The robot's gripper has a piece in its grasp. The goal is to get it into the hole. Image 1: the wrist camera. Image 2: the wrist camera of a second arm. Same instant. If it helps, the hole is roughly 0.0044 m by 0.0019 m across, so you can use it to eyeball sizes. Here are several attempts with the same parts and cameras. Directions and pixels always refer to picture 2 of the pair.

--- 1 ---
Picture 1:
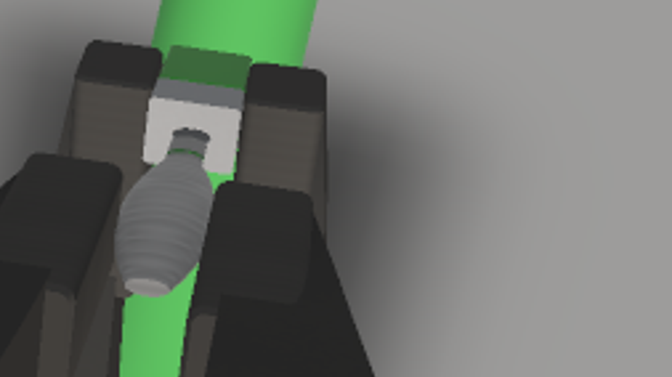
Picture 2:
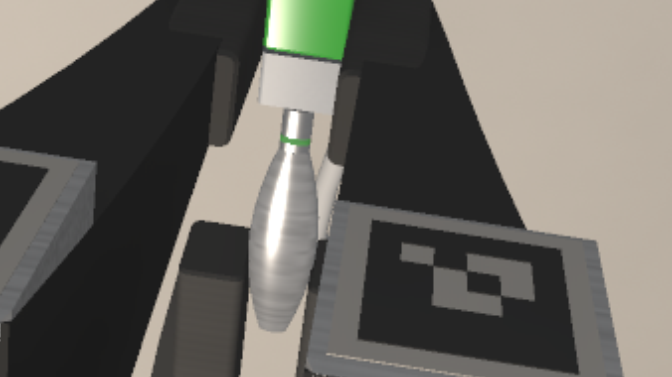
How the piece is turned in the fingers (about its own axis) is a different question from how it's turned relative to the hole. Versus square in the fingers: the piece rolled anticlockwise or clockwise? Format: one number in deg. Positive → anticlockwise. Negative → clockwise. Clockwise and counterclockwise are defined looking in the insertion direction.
0
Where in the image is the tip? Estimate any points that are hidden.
[299, 108]
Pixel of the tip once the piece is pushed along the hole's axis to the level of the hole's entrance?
[301, 92]

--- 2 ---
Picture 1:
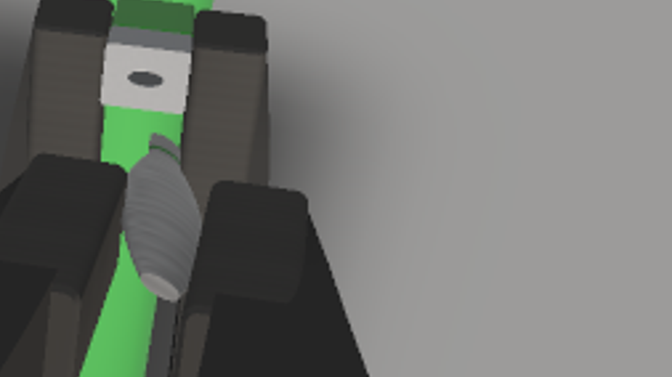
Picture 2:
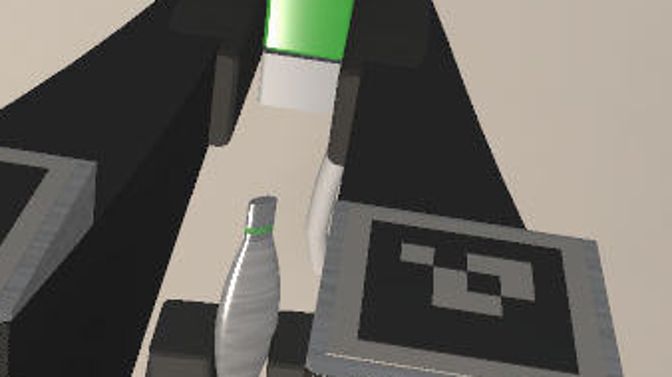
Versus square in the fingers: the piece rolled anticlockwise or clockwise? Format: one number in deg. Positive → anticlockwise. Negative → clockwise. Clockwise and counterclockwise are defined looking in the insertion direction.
-28
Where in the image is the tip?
[263, 200]
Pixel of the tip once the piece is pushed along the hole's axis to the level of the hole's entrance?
[274, 96]

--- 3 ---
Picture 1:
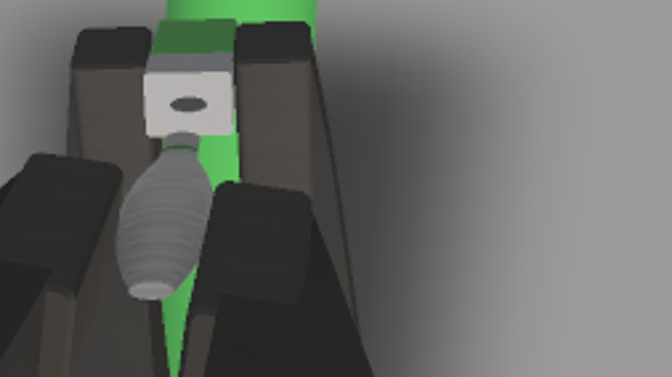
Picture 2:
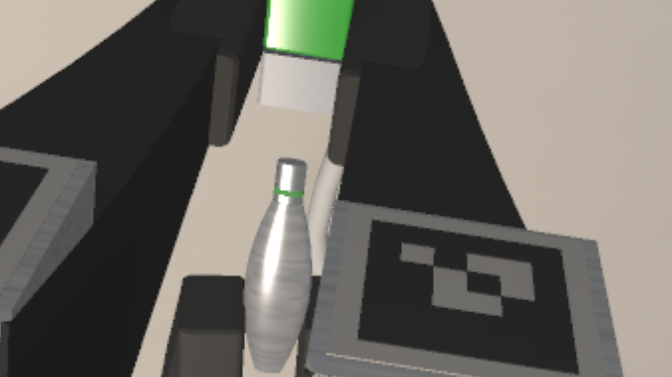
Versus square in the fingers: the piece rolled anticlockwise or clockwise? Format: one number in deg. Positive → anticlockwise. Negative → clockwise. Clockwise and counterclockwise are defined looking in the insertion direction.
10
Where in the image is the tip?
[292, 161]
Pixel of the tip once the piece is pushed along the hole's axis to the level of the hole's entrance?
[300, 92]

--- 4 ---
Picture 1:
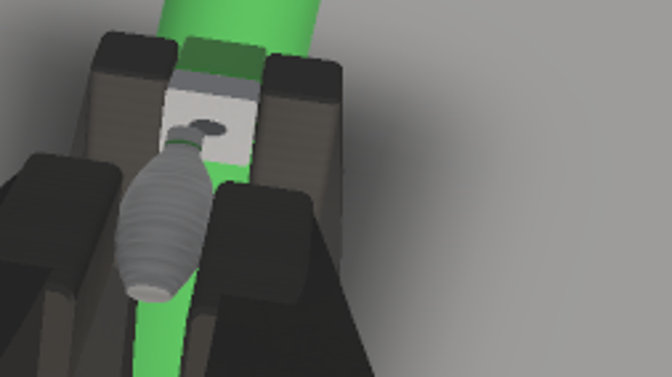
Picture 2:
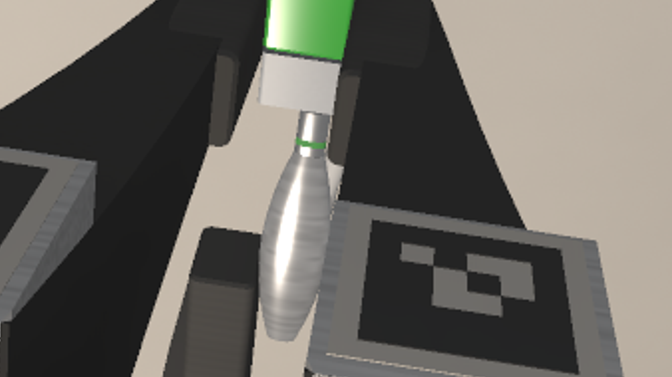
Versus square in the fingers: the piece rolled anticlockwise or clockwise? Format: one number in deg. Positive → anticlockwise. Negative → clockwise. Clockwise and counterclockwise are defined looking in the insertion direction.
0
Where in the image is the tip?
[315, 110]
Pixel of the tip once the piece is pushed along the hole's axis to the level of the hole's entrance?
[317, 95]

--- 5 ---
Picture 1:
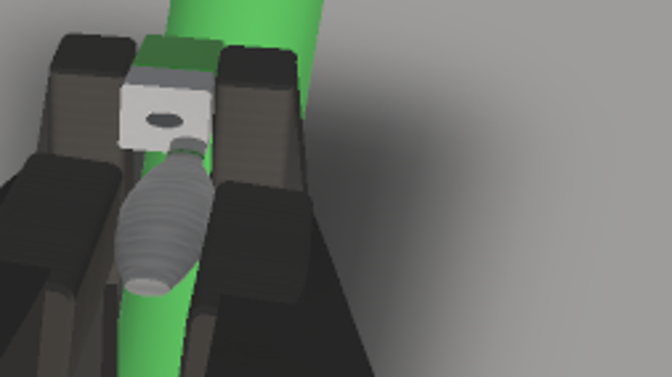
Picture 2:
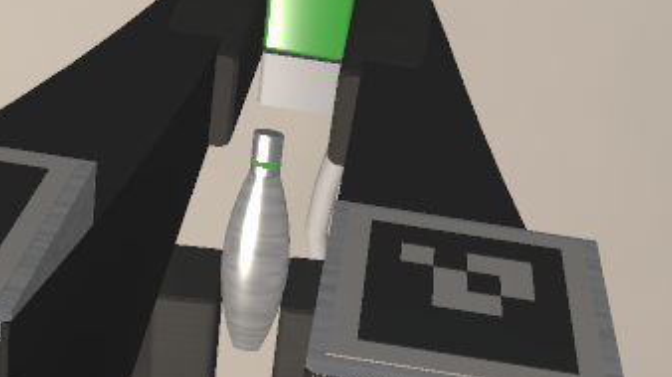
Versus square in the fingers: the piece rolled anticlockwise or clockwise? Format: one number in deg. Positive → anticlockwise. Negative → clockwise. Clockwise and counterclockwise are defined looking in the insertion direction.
3
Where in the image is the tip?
[269, 132]
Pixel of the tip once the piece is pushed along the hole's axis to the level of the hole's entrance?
[273, 89]
